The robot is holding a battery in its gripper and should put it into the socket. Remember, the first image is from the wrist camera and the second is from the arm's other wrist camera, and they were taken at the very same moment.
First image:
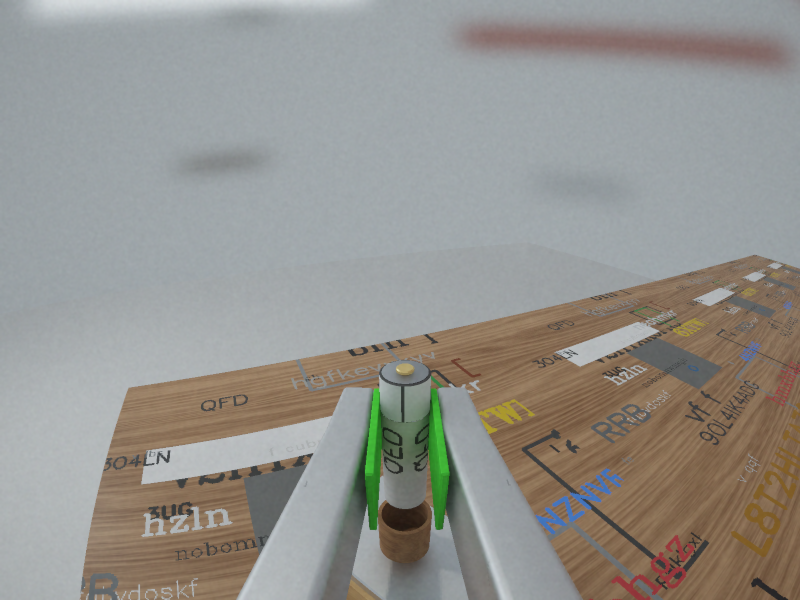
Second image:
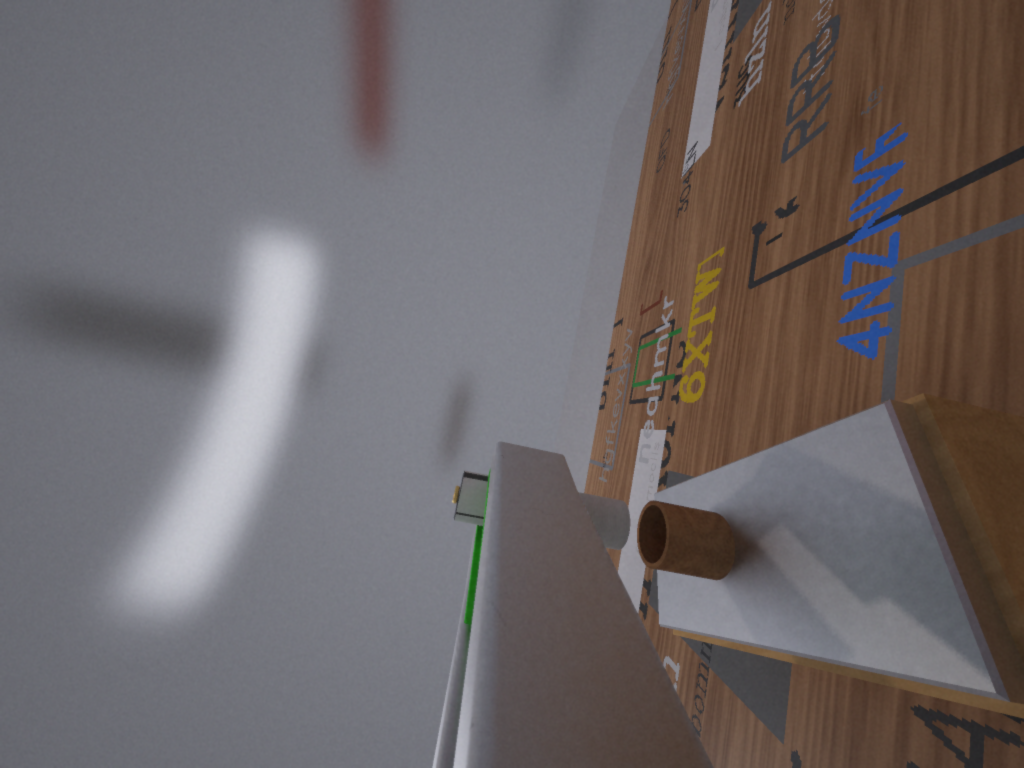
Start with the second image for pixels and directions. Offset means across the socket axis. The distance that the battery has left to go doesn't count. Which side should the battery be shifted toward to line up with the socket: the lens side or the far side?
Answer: the lens side
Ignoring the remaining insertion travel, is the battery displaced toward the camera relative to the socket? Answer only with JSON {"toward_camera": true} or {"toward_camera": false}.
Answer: {"toward_camera": false}
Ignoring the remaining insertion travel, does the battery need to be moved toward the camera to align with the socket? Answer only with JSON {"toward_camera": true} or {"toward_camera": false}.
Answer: {"toward_camera": true}
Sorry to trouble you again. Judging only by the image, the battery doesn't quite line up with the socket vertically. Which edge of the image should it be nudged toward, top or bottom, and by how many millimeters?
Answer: Bottom, 0.7 mm
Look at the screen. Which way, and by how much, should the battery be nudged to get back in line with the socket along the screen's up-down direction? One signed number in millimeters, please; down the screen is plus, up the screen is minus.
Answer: +0.7 mm
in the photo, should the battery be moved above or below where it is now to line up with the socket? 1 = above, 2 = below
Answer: 2
